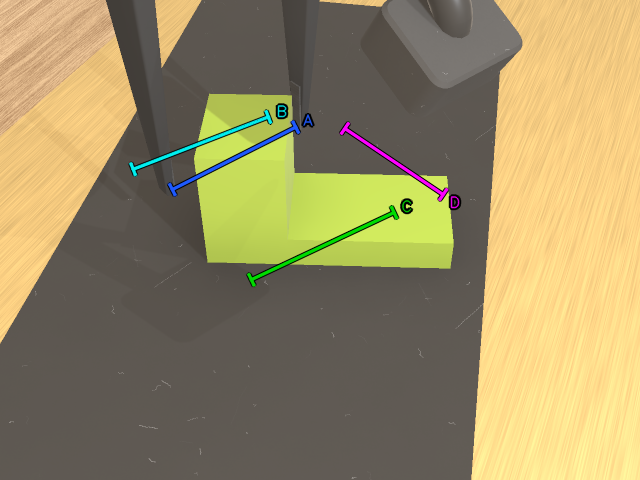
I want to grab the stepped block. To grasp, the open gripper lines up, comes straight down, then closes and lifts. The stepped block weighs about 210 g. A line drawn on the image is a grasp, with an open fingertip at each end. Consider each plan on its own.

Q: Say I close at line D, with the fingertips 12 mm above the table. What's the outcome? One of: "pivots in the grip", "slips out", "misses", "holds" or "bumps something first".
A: bumps something first

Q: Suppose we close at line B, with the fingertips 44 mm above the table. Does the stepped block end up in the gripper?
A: No
